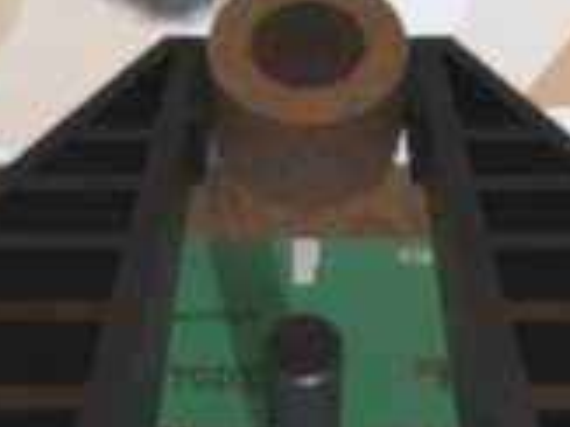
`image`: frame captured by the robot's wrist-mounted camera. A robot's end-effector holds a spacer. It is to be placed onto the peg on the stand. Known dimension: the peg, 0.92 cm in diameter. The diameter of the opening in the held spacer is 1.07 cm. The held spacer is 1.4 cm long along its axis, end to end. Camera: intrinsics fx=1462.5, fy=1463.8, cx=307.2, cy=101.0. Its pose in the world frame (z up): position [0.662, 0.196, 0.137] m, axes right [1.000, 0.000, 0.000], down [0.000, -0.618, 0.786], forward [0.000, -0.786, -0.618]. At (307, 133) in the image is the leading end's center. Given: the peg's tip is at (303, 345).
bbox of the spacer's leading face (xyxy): [214, 62, 400, 210]
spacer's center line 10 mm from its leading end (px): (307, 69)
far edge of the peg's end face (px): (303, 314)
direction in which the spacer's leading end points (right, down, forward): [0.00, 0.62, 0.79]
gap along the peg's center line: 30 mm
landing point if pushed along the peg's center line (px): (307, 289)
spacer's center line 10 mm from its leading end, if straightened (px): (307, 69)
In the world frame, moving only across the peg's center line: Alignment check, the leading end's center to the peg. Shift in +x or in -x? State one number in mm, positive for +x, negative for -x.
0
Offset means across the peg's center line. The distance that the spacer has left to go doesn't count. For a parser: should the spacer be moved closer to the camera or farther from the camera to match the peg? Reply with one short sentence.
It should be moved closer to the camera.
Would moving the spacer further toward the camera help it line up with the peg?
Yes
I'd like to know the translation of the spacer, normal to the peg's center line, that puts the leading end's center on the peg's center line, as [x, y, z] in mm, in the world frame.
[-0.5, 0.0, 7.2]
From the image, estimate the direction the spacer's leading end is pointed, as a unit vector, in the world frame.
[0.00, -1.00, 0.00]
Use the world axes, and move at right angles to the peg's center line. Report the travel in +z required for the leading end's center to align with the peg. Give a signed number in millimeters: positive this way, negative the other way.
7
